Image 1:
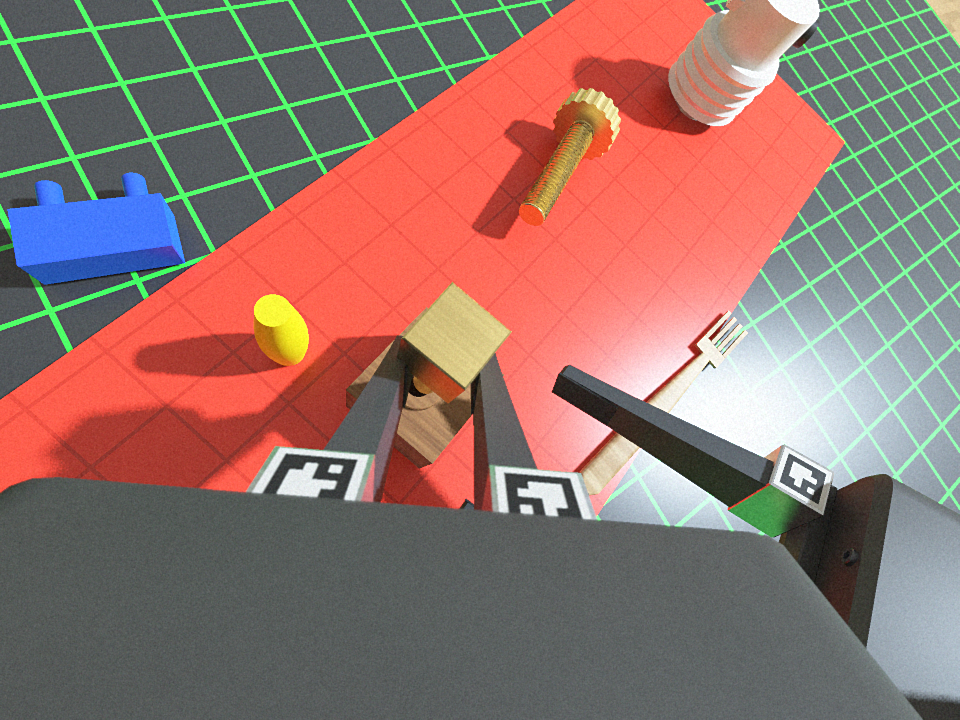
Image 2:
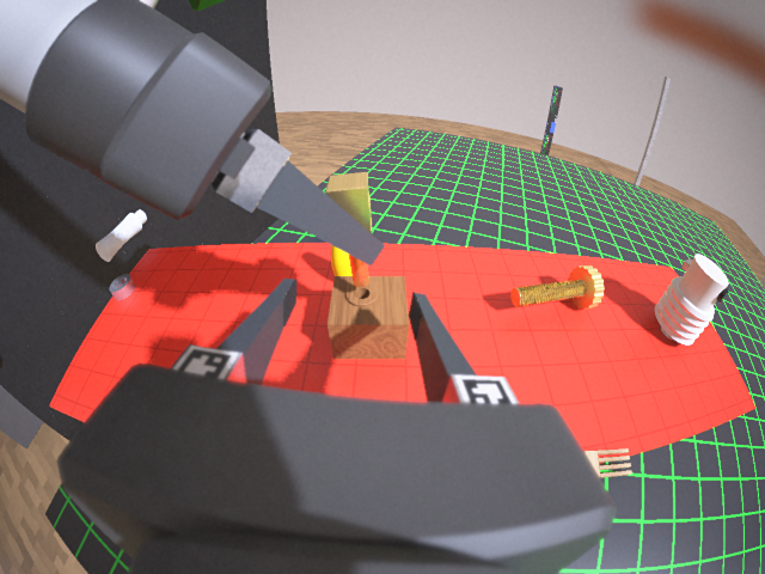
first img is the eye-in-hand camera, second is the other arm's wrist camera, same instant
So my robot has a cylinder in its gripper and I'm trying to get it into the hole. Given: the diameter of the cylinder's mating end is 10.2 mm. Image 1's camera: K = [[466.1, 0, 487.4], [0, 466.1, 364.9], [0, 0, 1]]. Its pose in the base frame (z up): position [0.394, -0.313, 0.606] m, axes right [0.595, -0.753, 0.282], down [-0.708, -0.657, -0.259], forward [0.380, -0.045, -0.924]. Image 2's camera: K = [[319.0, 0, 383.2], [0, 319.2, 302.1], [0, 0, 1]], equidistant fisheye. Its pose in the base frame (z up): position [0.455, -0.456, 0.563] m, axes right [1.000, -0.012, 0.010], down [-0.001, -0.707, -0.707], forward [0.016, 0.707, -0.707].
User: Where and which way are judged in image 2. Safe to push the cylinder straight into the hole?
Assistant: No. Tilt the cylinder's top 4° right, pivoting on its leading end. Move the cylinder 1.9 mm farther from the camera. Then slide it straight in.
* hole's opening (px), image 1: (418, 384)
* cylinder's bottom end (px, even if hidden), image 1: (426, 381)
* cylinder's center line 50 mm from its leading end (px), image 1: (446, 351)
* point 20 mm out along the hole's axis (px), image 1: (426, 372)
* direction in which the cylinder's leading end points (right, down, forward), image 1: [-0.24, 0.20, 0.95]
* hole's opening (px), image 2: (361, 293)
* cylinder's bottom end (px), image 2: (361, 283)
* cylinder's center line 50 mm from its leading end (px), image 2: (351, 213)
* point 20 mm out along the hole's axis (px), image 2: (360, 269)
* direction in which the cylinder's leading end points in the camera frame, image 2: [0.06, 0.70, 0.71]
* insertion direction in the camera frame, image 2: [-0.01, 0.71, 0.71]
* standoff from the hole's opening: 10.3 mm
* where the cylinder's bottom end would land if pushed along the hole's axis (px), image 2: (362, 295)
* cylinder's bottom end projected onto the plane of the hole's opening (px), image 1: (422, 387)

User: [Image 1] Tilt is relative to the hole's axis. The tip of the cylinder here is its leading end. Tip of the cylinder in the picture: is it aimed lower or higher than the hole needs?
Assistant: higher

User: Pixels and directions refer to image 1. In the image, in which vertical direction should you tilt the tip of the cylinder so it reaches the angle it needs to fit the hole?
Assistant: Down
